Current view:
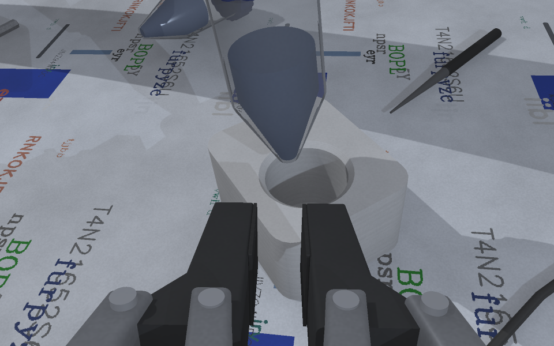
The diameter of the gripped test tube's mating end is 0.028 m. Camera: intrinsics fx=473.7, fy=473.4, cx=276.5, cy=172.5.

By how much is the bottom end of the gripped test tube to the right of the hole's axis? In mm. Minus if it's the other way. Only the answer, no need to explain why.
-5.6

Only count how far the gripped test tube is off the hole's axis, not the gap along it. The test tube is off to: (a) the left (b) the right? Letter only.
a

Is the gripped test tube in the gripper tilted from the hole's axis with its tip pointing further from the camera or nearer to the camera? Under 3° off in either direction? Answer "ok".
ok
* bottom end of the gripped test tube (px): (288, 155)
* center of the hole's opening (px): (306, 171)
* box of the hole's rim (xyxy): [264, 144, 348, 203]
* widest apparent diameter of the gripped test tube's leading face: 21 px
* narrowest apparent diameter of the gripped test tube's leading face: 14 px
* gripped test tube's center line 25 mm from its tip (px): (278, 93)
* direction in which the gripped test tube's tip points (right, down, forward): [0.13, 0.70, 0.70]
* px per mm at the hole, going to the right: 2.9
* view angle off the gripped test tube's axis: 47°
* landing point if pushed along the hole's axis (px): (289, 173)
